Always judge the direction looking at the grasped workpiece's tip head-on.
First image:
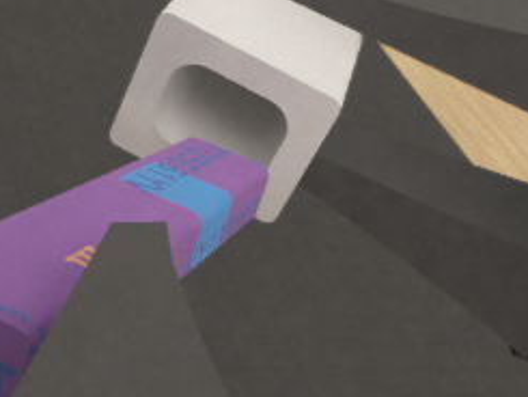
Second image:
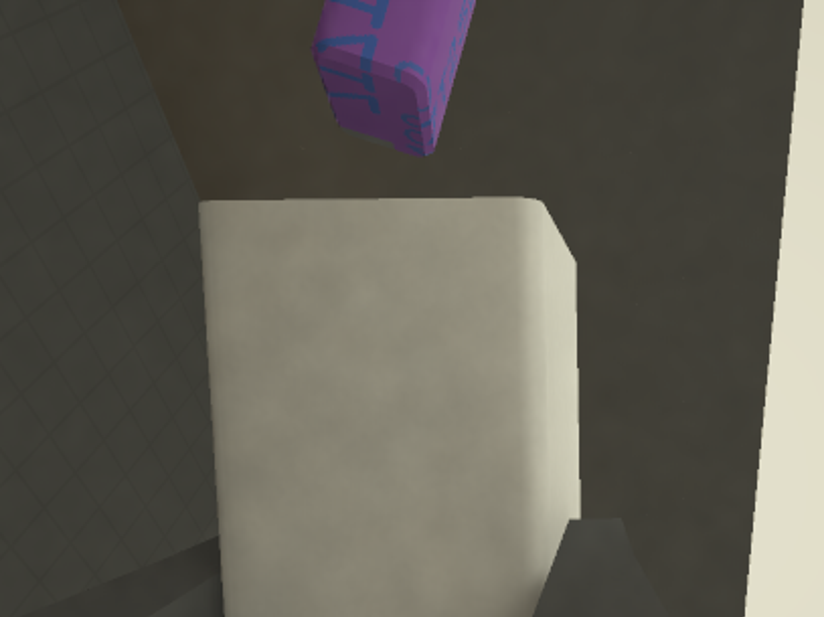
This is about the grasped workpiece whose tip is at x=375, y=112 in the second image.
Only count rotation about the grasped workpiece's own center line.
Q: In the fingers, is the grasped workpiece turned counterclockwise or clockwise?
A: Counterclockwise

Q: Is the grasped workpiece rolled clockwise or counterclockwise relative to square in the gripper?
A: Counterclockwise
